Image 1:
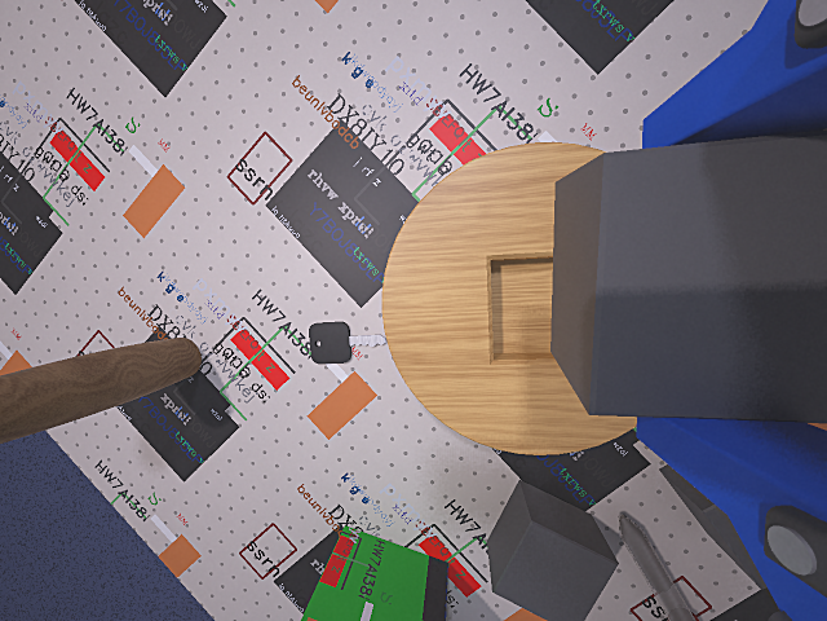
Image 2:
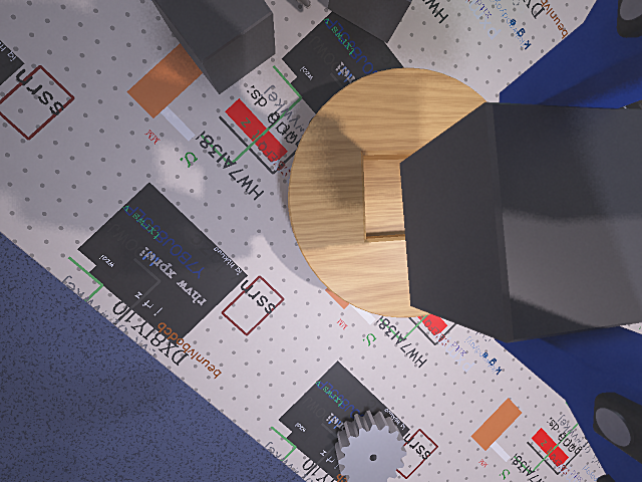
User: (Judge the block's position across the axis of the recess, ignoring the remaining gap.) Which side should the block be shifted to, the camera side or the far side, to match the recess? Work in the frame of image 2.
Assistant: The far side, 9.7 mm.
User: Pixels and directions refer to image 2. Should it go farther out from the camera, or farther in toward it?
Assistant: Farther out from the camera, 9.7 mm.
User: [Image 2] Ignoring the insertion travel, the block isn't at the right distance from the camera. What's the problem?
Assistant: It's too close to the camera.
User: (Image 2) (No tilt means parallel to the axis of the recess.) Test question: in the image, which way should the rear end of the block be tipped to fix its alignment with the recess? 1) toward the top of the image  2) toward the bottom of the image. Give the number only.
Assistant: 2
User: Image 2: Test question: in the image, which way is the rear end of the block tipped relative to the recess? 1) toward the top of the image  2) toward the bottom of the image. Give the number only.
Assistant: 1
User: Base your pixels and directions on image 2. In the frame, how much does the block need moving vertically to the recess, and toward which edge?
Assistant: 16.5 mm, toward the top edge
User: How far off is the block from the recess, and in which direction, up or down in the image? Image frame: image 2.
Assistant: 16.5 mm down
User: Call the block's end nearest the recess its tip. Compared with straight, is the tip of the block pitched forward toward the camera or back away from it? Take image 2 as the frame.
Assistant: The tip is pitched forward toward the camera.
